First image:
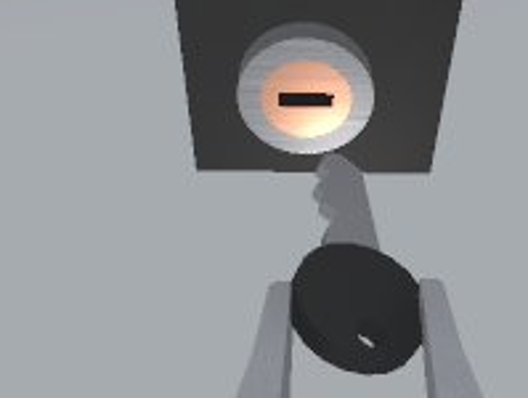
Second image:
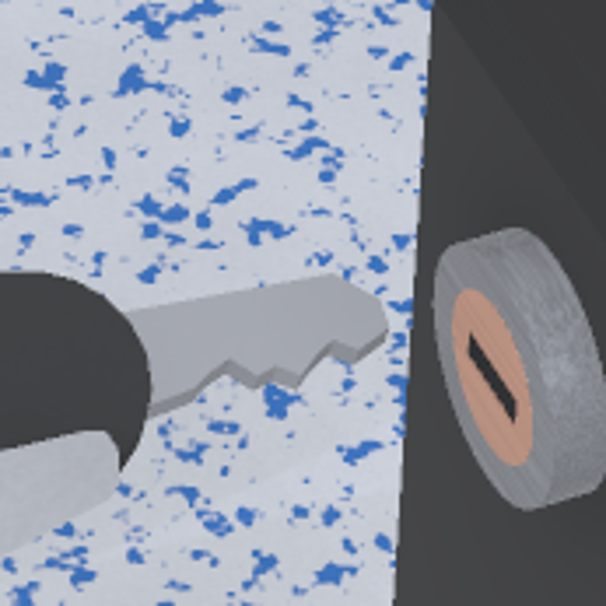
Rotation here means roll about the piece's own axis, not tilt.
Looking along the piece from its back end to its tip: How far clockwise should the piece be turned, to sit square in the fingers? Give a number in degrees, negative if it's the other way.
-22.6

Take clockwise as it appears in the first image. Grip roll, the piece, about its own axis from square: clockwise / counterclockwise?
Clockwise
